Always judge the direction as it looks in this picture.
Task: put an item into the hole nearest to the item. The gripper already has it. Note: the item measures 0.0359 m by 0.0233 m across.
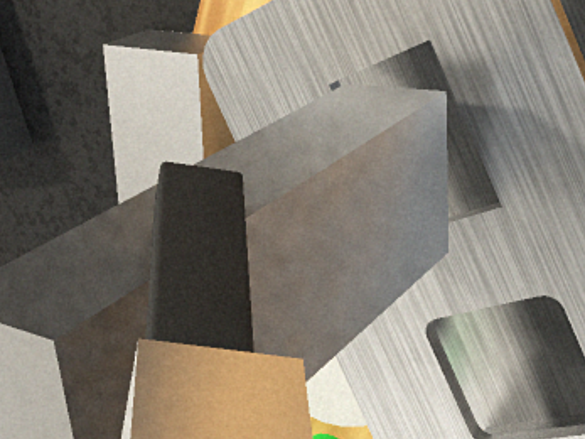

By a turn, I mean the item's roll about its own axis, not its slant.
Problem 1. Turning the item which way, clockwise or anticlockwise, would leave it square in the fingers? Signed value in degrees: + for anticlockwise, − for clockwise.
-20
